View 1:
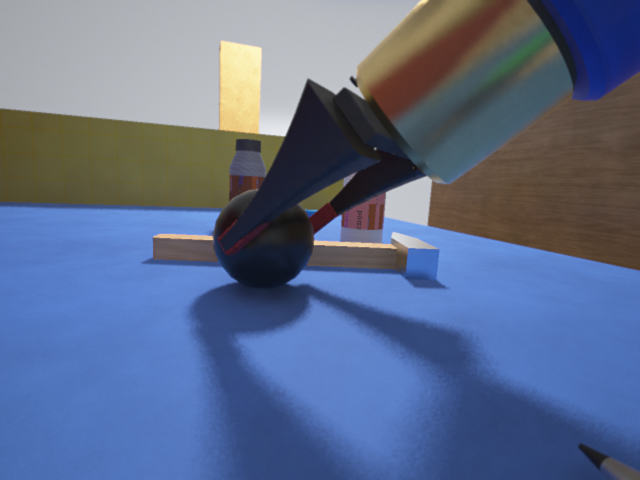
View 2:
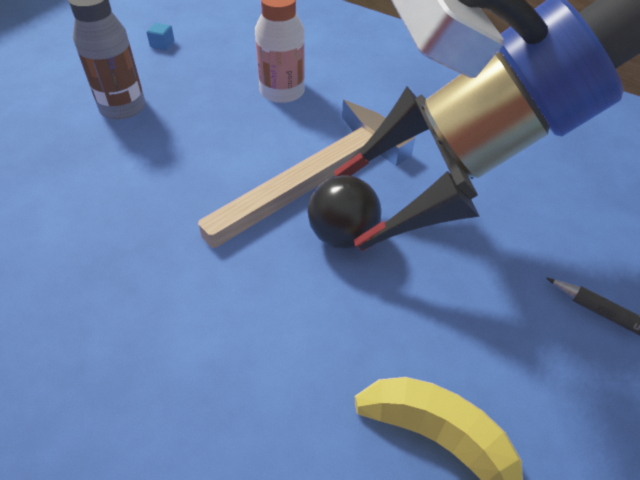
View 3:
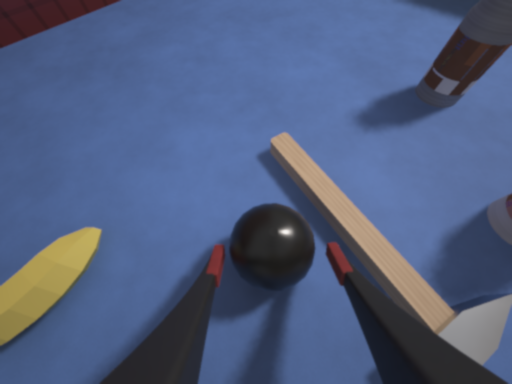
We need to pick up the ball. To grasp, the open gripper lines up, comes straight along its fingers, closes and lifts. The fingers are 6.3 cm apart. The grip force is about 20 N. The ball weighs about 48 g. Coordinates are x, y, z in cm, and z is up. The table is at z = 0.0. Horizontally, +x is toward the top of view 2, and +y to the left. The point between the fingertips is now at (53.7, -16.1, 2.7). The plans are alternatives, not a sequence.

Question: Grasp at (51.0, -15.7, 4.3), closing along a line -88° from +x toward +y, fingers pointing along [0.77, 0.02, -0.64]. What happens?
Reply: The fingers miss it, and close on air.

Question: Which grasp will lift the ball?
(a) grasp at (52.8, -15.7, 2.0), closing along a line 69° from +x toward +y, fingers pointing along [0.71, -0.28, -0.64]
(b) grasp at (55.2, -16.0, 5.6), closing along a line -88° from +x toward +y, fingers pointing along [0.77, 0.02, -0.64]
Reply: (a)

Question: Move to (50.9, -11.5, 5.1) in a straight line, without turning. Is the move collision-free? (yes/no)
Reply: yes

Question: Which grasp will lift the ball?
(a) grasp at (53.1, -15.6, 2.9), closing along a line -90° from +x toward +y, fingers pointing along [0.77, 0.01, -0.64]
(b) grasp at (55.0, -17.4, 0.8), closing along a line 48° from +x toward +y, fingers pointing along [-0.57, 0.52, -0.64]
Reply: (a)

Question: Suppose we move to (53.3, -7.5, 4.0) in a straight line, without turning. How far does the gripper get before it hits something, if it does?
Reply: All the way

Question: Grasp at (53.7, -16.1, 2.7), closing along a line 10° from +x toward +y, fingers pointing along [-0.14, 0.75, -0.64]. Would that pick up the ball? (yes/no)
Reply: yes

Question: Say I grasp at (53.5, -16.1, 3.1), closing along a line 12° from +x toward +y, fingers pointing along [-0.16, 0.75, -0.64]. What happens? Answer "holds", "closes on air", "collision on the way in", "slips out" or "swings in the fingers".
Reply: holds

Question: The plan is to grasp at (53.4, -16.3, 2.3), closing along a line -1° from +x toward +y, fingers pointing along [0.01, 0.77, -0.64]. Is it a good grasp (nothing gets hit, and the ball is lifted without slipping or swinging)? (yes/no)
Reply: yes

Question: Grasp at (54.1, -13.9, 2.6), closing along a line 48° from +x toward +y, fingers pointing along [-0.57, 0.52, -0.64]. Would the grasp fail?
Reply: Yes.
